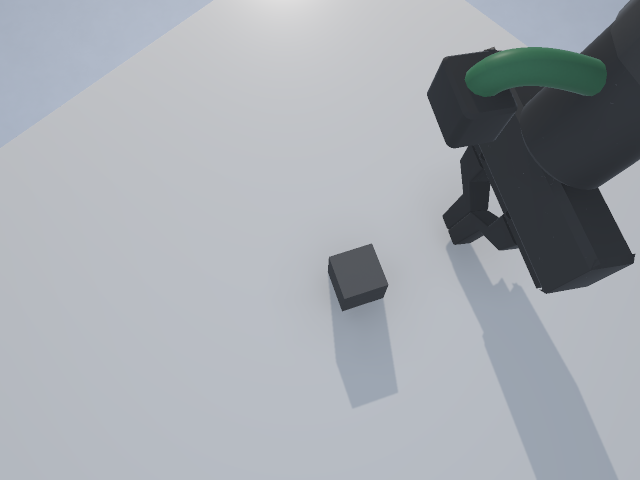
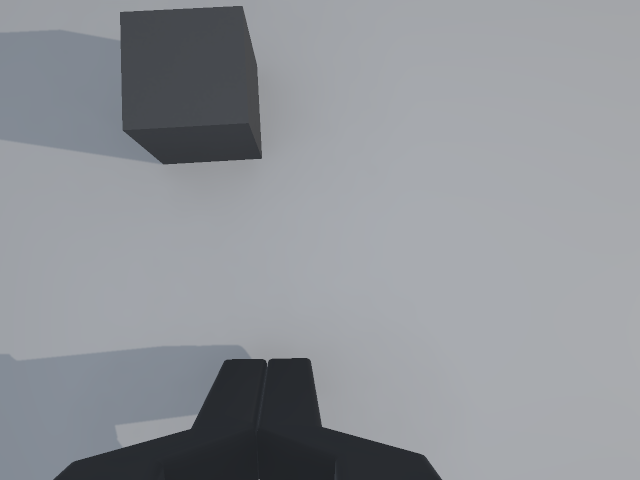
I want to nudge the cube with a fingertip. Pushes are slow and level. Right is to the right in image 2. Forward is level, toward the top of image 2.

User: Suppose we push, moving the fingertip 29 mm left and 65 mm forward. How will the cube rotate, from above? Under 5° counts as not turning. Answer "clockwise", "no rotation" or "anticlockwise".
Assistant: clockwise

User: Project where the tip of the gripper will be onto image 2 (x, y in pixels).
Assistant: (151, 105)

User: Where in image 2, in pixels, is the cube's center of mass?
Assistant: (198, 93)

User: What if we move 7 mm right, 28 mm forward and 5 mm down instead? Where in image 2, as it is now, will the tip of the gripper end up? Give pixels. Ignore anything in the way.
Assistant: (300, 261)
